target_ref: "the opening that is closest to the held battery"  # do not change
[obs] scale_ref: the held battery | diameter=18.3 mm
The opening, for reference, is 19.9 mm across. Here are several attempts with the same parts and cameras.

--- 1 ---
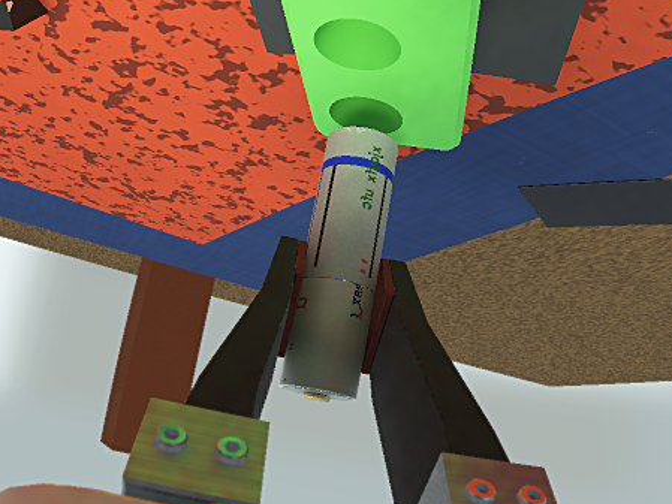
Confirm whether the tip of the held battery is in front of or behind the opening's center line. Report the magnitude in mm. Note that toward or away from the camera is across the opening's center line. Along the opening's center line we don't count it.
3 mm in front

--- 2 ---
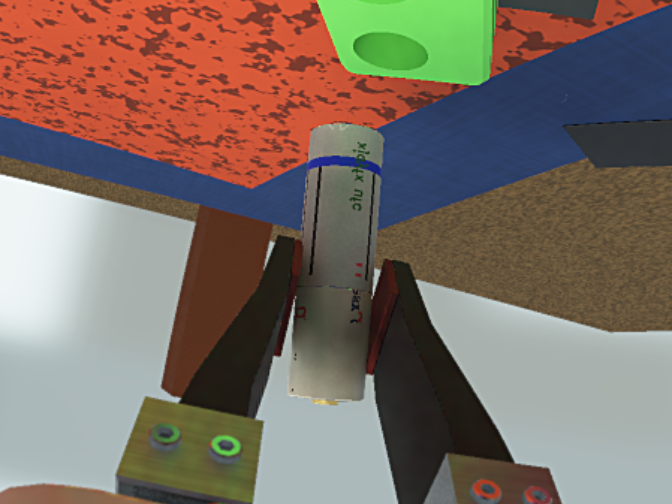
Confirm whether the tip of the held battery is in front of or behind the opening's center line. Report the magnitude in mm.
1 mm behind

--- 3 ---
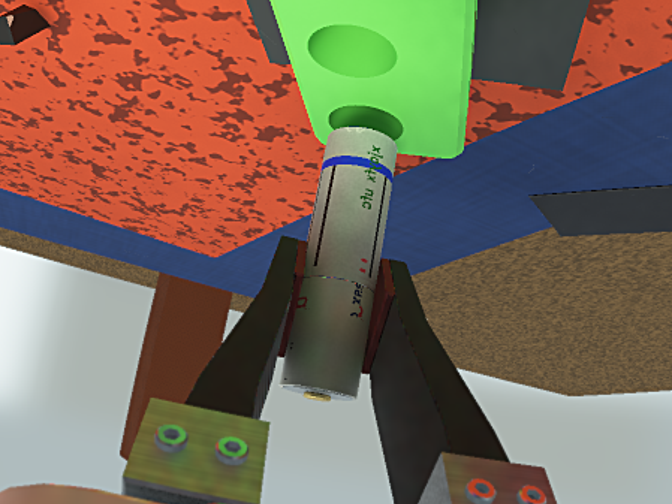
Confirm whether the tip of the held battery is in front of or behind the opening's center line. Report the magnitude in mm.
0 mm

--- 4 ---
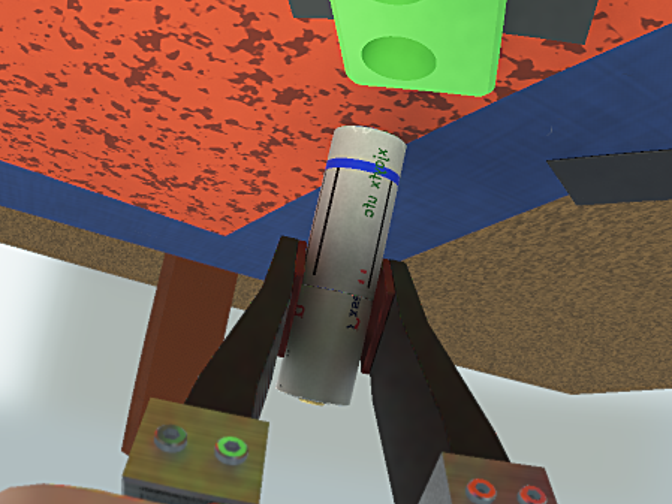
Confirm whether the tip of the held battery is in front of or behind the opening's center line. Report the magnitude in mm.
1 mm behind

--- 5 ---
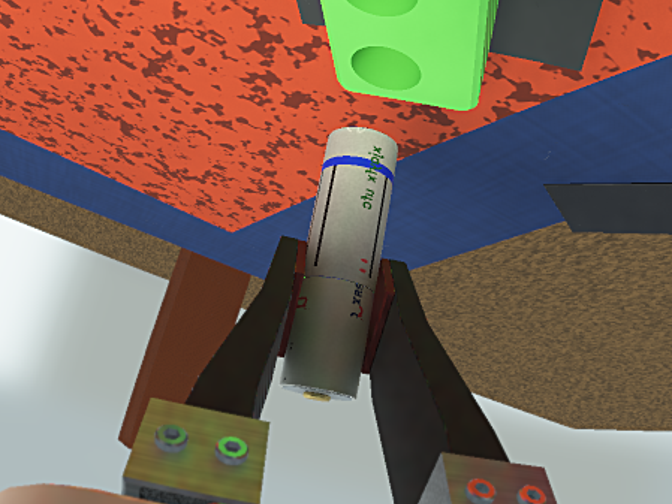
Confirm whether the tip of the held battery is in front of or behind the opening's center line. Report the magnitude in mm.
0 mm

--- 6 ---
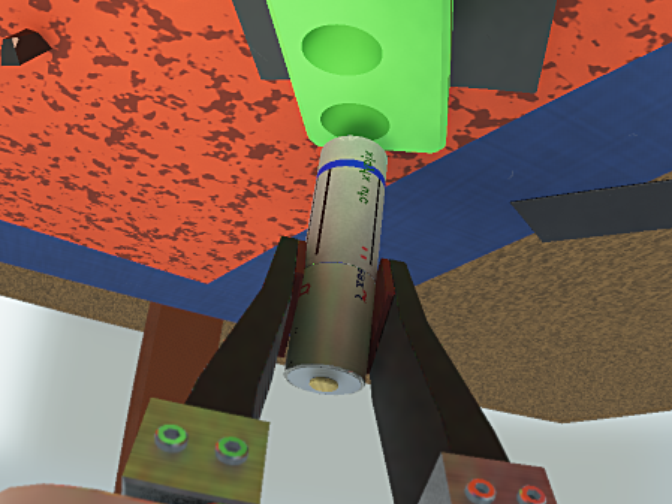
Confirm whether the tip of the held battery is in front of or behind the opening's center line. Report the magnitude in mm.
3 mm in front

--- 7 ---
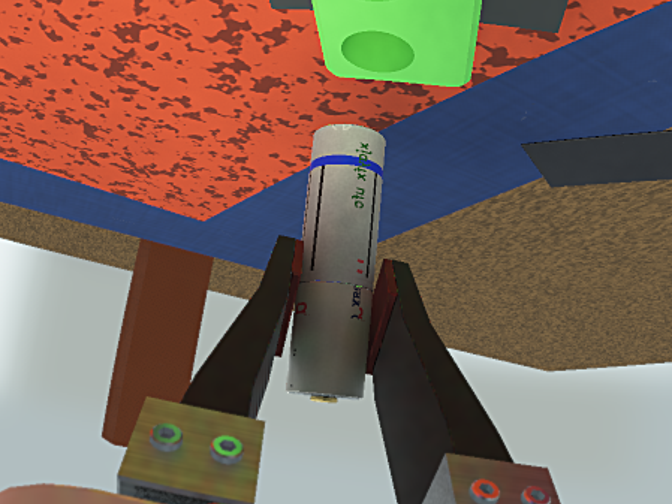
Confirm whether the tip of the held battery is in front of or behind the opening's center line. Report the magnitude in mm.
1 mm behind

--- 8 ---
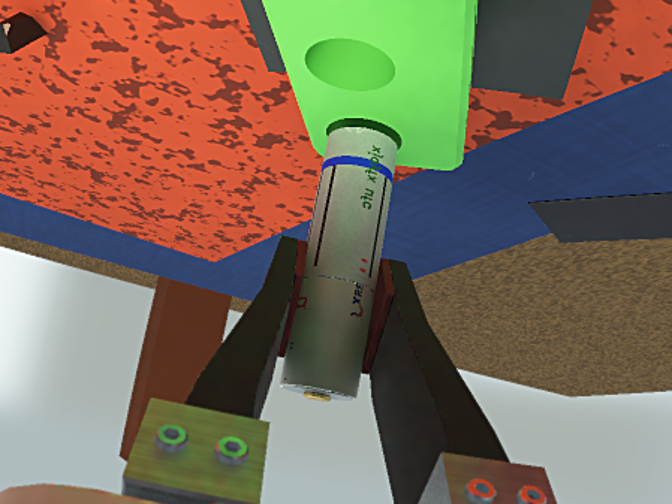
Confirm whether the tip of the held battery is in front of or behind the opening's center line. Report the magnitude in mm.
0 mm
